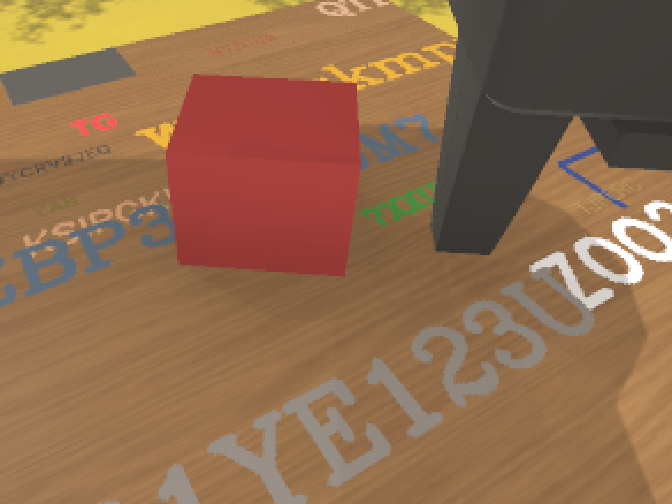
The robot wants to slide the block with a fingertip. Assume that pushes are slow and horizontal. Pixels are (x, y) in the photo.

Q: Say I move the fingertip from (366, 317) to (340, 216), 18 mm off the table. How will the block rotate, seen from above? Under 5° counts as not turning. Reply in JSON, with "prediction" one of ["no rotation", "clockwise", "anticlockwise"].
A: {"prediction": "anticlockwise"}
